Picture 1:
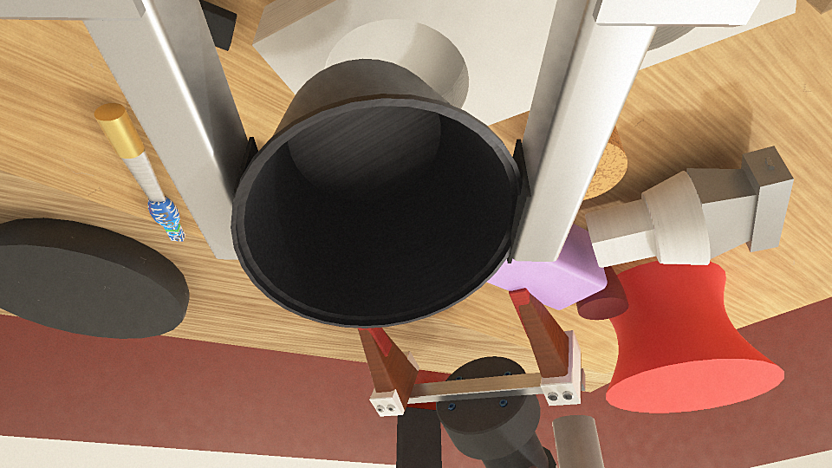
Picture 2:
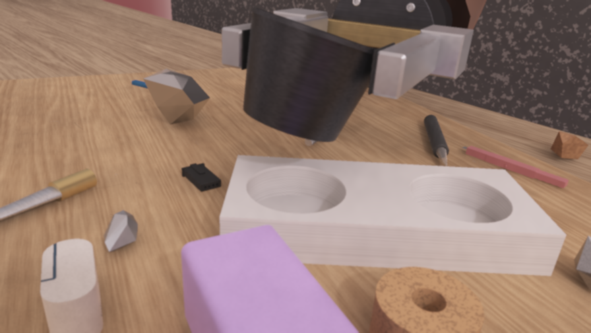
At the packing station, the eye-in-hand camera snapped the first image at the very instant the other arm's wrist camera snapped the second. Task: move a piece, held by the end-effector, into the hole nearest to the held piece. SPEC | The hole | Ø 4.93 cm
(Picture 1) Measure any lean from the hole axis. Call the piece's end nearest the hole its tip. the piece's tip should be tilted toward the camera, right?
yes
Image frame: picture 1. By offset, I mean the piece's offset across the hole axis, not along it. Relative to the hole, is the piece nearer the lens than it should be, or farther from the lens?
Nearer
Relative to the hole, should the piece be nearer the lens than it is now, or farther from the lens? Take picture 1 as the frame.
Farther
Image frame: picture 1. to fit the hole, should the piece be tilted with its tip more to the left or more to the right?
right
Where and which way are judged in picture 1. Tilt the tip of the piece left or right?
Right
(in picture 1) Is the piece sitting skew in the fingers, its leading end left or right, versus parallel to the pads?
Left
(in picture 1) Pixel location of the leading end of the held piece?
[365, 137]
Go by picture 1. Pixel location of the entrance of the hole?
[396, 86]
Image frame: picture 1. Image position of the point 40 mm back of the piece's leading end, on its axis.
[382, 221]
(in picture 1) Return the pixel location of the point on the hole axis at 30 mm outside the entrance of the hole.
[394, 149]
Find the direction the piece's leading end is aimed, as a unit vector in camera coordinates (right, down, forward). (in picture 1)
[-0.17, -0.64, 0.74]
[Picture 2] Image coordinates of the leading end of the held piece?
[290, 122]
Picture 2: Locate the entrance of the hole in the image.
[296, 187]
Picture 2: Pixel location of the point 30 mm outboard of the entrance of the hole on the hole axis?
[300, 130]
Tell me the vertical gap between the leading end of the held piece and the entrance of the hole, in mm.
30.5 mm
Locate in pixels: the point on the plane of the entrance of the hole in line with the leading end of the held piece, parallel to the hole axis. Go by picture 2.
[286, 178]
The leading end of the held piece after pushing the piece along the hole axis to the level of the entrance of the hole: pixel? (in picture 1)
[371, 73]
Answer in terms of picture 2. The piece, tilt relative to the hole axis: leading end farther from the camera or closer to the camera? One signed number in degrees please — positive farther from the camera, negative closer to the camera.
-7.5
